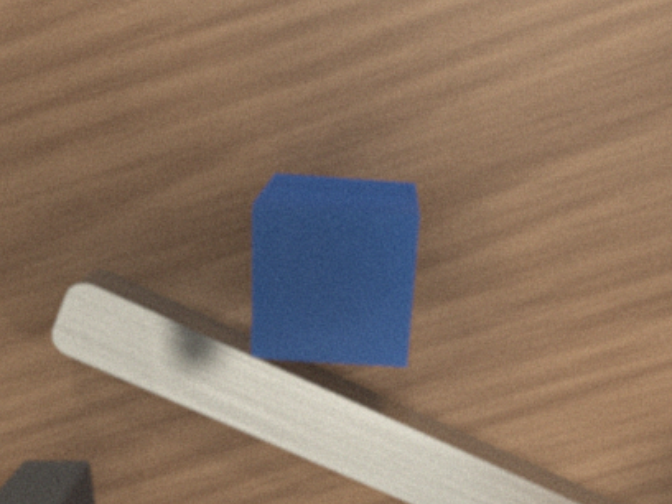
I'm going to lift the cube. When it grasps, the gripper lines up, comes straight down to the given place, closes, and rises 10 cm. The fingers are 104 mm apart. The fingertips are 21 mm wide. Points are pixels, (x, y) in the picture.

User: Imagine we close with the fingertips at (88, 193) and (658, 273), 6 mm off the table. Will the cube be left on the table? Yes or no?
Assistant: No
